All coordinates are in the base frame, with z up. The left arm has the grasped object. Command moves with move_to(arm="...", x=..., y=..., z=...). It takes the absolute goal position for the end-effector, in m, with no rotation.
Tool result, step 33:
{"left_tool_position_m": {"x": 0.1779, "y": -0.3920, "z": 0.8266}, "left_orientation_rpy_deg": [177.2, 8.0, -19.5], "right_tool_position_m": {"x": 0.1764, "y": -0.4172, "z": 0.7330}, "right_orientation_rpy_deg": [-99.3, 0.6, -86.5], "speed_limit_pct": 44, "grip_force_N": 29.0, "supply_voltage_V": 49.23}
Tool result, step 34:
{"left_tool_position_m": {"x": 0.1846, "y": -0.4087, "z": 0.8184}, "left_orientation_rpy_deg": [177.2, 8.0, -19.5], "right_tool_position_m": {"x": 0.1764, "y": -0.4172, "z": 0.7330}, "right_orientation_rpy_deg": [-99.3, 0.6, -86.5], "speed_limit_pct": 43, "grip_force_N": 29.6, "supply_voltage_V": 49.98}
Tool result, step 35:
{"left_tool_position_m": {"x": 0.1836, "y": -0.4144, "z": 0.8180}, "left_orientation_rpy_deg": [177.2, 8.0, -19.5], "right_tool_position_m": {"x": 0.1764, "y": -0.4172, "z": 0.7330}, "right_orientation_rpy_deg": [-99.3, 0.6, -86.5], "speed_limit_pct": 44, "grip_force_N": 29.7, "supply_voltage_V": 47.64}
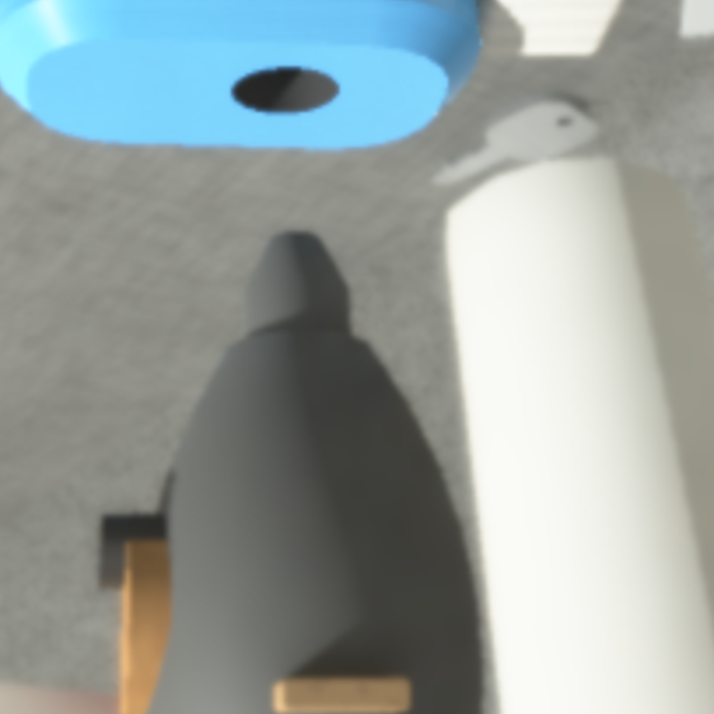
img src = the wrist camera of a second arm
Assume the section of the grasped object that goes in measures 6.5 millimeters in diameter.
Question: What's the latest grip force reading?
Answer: 29.7 N
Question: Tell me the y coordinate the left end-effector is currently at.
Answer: -0.4144
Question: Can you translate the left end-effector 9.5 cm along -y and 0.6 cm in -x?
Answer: move_to(arm="left", x=0.1776, y=-0.5094, z=0.8180)
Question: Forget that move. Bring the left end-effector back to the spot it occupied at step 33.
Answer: move_to(arm="left", x=0.1779, y=-0.3920, z=0.8266)
